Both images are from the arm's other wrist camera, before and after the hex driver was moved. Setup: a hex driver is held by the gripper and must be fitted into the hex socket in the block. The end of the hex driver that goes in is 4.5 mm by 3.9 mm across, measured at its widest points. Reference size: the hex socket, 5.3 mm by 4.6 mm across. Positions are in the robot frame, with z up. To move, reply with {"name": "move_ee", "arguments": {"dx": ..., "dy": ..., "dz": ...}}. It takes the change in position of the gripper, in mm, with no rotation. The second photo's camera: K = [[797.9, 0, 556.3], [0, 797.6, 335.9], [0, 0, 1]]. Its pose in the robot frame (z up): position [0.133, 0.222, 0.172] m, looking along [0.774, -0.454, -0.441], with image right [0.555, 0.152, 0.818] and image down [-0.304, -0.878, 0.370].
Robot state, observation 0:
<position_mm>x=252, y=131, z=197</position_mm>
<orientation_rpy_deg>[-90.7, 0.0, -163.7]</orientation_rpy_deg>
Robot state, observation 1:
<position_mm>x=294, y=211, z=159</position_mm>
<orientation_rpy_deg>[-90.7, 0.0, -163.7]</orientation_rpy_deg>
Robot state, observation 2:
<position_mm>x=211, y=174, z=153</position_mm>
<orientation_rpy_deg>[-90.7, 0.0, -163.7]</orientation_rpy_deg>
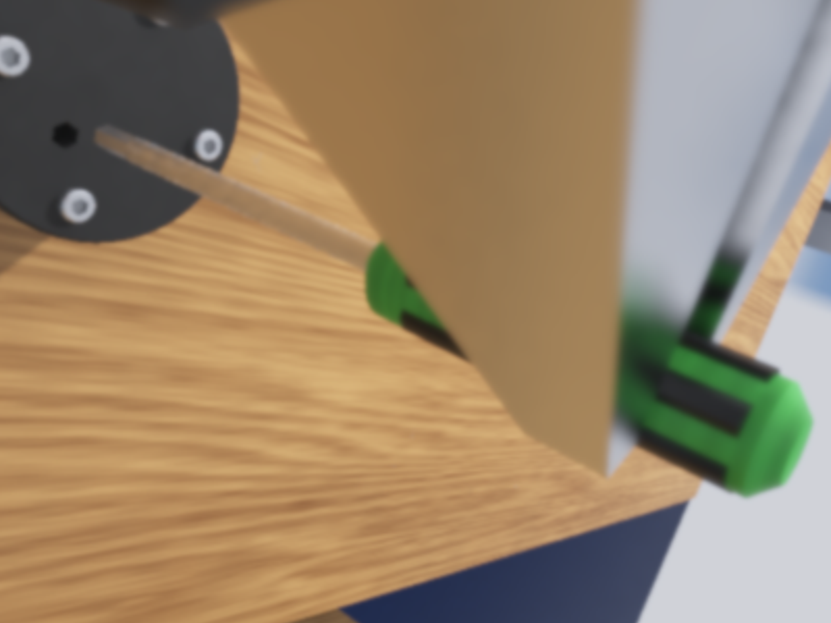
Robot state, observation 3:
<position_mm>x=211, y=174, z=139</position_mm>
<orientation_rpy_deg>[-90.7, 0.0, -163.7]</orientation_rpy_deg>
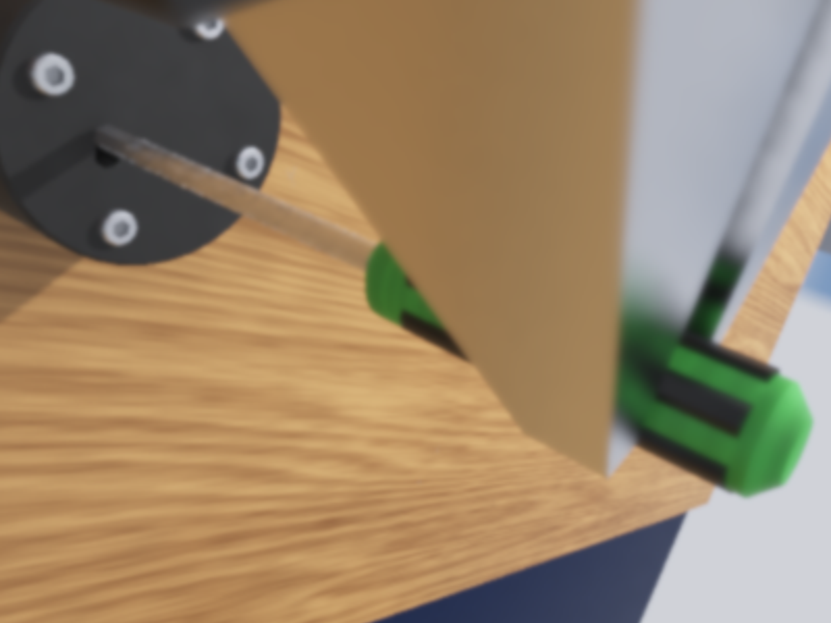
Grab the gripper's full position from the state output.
x=211, y=174, z=139
